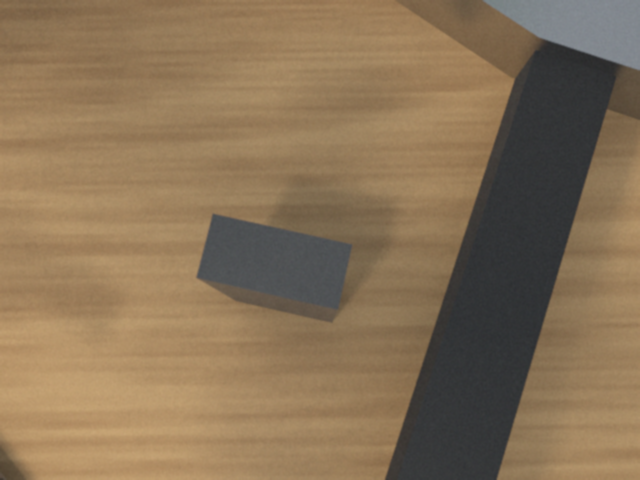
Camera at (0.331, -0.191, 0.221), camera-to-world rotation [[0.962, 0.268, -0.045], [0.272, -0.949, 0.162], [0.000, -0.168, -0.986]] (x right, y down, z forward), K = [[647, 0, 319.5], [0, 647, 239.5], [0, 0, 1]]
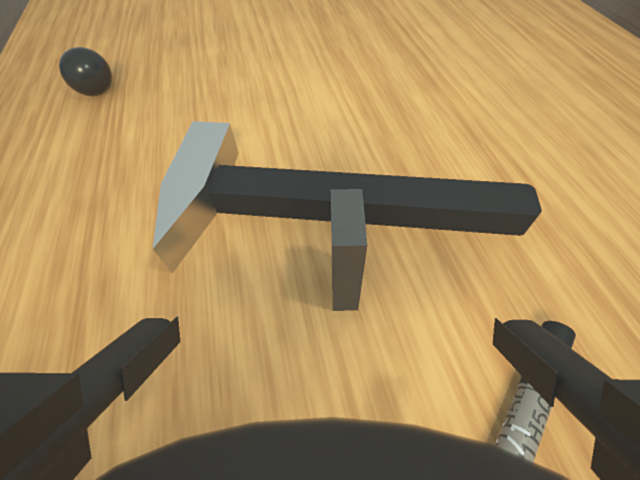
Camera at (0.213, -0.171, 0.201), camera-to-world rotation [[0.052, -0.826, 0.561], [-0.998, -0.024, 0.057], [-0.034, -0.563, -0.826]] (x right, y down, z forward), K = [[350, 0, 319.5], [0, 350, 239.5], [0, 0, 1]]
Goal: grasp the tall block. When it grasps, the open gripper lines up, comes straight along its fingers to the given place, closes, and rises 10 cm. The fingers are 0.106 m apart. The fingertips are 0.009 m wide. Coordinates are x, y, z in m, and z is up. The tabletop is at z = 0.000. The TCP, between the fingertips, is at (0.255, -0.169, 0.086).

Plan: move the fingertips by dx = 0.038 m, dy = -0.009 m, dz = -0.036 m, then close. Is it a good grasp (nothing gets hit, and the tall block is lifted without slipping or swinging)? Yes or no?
No
